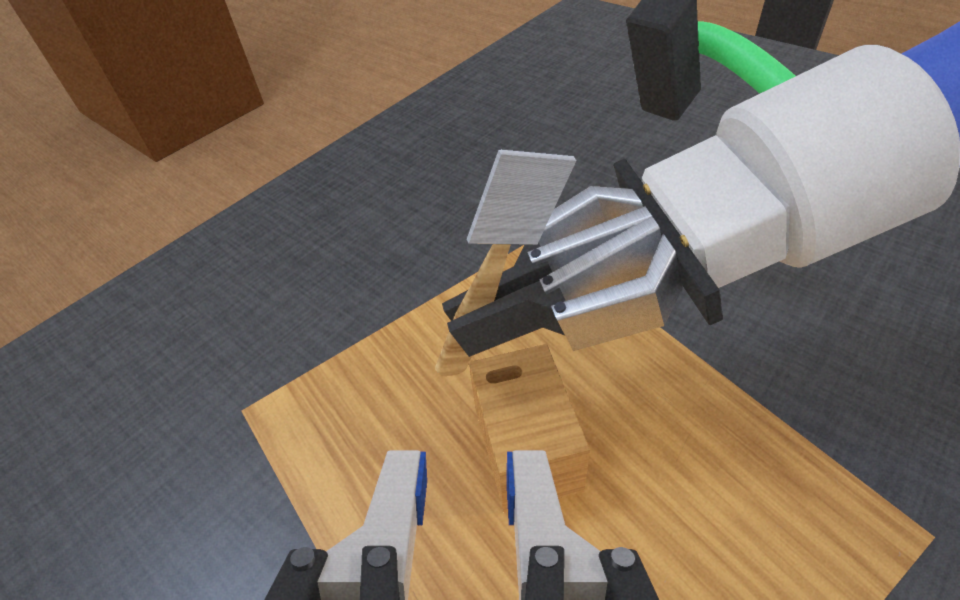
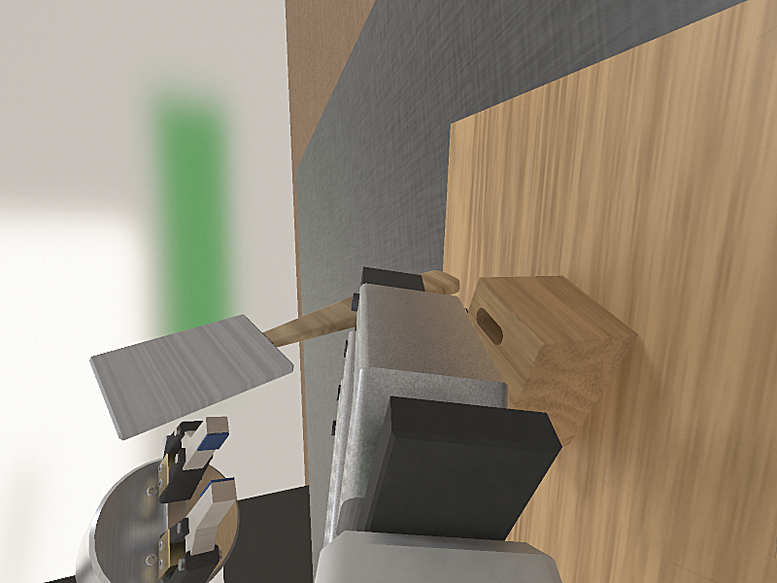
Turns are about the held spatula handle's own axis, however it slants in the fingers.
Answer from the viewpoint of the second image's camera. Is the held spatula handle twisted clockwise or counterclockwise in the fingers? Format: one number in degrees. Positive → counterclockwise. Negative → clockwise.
+5.6

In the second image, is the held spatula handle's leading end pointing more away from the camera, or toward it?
away

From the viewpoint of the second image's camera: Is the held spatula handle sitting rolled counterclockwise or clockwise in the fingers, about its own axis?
counterclockwise

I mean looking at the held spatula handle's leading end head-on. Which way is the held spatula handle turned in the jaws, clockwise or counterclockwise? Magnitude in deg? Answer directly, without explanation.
clockwise, 5.6 degrees
